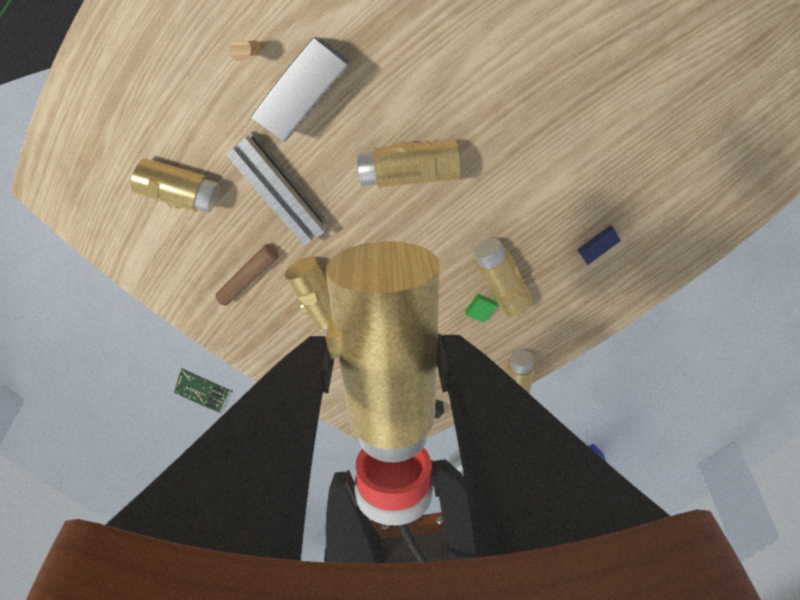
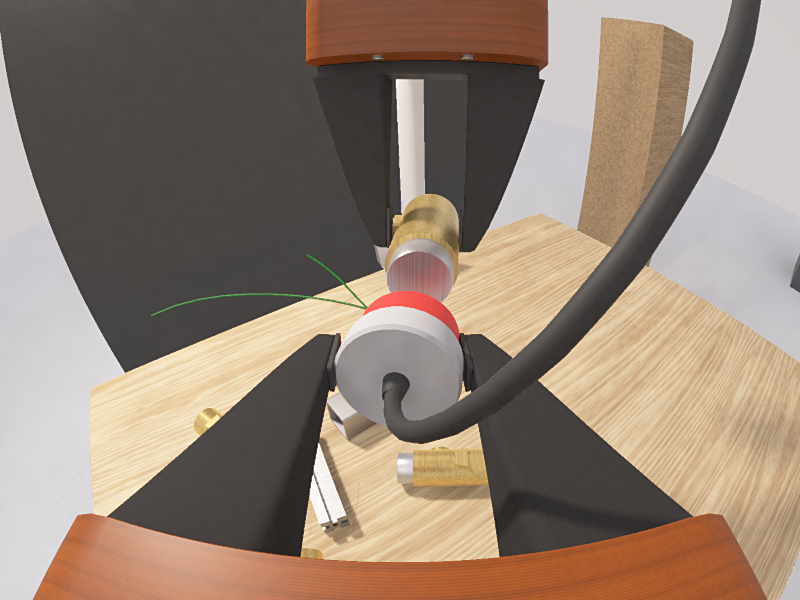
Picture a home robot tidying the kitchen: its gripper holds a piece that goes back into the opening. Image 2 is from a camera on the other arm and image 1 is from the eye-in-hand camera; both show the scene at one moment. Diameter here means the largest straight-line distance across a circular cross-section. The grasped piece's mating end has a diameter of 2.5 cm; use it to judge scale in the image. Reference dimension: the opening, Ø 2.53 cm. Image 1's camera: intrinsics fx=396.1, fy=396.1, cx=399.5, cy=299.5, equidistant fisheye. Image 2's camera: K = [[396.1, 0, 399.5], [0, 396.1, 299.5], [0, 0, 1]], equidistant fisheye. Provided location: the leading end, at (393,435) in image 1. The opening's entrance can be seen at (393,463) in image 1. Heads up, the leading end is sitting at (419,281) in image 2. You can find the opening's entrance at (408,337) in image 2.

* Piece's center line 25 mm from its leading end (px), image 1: (390,387)
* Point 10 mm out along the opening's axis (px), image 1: (393,448)
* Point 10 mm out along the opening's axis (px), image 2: (412,321)
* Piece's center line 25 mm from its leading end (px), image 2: (424,254)
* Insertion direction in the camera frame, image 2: [-0.16, 0.43, -0.89]
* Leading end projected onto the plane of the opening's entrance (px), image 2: (409,314)
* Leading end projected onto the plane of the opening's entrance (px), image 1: (393,478)
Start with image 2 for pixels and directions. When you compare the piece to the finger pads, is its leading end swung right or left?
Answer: Right
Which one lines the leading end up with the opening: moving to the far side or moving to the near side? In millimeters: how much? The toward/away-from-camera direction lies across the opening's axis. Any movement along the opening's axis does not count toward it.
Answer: 7.7 mm to the far side
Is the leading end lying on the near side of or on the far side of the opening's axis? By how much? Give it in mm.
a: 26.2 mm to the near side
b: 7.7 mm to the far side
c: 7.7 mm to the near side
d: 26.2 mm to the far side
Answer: c
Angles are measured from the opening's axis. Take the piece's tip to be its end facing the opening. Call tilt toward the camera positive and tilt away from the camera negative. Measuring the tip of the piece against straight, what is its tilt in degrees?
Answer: -4°
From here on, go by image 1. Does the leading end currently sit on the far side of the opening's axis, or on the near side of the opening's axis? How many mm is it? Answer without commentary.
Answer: 7.9 mm to the near side
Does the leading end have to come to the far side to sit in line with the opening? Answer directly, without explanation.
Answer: Yes
